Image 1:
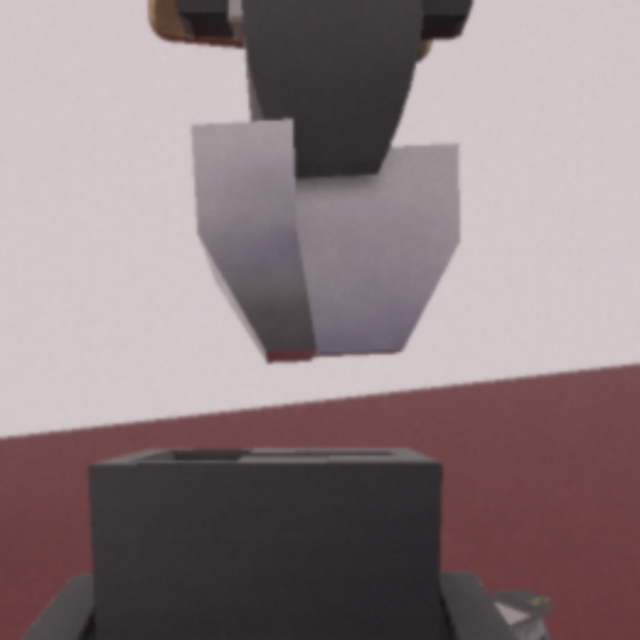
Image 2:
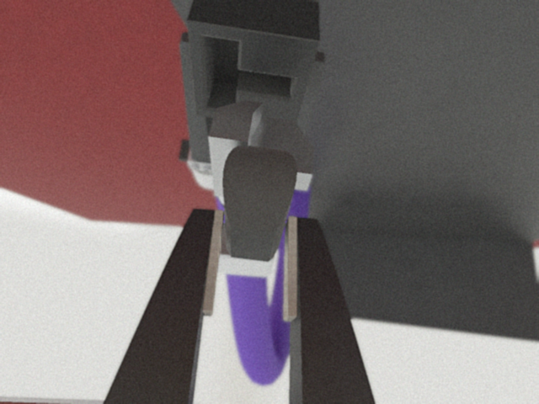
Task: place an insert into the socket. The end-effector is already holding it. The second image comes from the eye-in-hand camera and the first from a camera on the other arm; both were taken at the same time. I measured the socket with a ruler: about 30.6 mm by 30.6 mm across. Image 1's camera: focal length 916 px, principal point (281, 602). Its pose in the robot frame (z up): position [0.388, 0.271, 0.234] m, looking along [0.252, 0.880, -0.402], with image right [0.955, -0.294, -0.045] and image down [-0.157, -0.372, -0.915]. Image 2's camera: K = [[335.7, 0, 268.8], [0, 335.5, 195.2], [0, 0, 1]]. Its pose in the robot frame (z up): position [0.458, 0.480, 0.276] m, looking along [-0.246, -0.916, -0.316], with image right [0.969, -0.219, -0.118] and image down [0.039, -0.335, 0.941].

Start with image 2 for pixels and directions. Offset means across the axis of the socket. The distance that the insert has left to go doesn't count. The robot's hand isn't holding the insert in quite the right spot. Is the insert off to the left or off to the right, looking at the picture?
It's off to the right.

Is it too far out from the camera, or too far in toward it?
Too far out from the camera, 5 mm.

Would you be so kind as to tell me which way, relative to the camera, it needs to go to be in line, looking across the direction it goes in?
Toward the camera

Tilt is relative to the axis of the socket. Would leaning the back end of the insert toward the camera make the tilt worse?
Yes

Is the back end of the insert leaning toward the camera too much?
Yes

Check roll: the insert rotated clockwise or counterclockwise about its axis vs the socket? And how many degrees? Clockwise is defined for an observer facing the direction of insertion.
2 deg counterclockwise

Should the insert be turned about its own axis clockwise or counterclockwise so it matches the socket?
Clockwise

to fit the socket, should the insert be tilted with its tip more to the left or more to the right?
left
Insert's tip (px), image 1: (333, 355)
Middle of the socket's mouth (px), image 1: (271, 454)
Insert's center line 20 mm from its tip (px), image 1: (327, 186)
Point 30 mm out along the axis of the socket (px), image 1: (269, 215)
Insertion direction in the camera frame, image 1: [0.01, 0.98, 0.21]
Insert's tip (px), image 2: (268, 122)
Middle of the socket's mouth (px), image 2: (249, 83)
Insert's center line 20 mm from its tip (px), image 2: (261, 169)
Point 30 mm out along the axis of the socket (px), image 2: (240, 152)
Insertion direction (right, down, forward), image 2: [0.06, -0.86, 0.50]
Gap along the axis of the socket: 13 mm
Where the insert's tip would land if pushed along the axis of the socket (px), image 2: (270, 96)
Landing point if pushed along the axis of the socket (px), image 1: (333, 455)

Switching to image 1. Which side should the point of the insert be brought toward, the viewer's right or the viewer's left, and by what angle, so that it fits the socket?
The viewer's left, 2°

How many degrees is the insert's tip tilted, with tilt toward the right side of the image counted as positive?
2°

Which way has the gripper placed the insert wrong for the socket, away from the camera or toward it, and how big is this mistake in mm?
Toward the camera, 5 mm.

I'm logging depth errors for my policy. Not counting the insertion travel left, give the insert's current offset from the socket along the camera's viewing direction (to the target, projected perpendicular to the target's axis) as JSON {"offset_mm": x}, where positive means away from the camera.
{"offset_mm": -5}
